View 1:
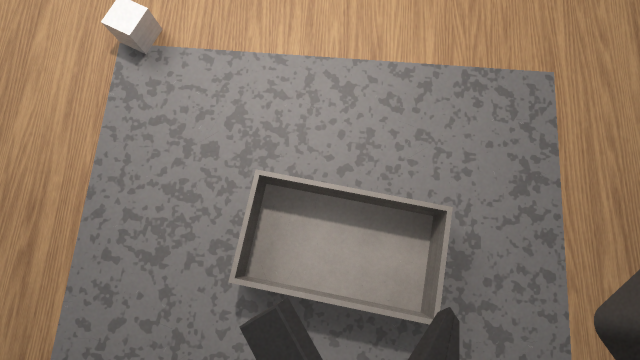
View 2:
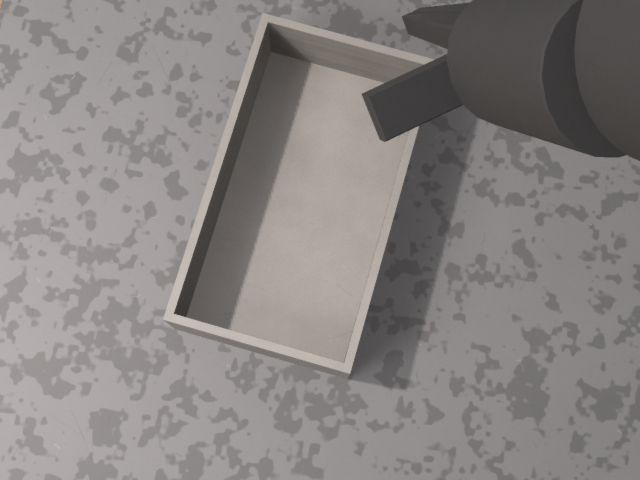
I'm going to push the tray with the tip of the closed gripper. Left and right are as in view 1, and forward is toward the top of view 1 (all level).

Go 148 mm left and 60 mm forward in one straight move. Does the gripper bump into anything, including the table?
No.
